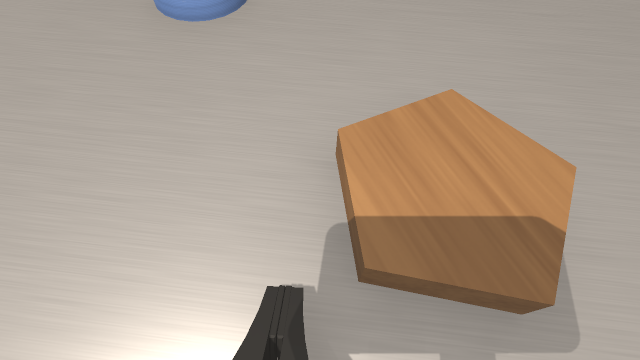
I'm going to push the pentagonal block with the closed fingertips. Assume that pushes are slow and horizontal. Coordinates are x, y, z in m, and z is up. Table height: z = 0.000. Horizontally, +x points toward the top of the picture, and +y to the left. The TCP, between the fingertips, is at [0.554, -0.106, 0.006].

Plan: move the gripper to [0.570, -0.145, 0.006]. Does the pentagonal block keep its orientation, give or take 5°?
No.

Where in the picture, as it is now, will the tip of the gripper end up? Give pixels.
[407, 247]

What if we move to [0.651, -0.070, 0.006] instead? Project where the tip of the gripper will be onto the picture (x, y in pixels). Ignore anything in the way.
[221, 80]
